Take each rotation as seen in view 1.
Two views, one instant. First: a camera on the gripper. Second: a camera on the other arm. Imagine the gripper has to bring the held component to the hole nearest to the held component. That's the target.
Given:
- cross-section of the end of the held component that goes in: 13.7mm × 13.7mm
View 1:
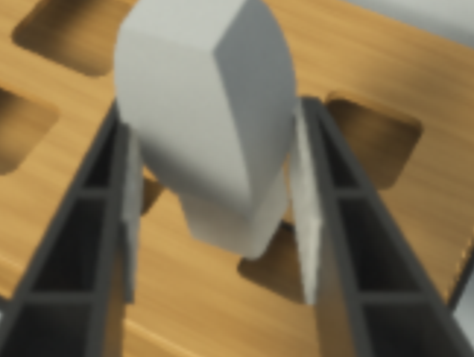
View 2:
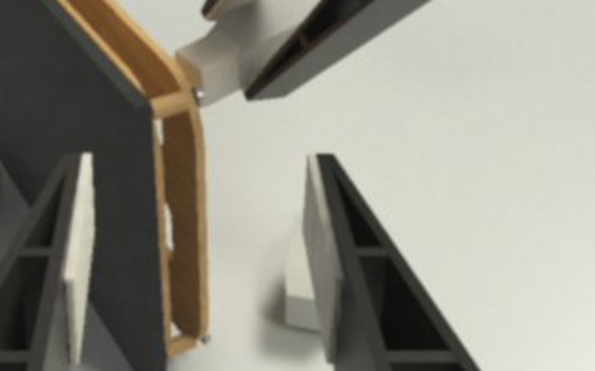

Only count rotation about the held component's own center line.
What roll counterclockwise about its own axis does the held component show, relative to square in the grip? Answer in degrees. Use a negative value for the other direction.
-28
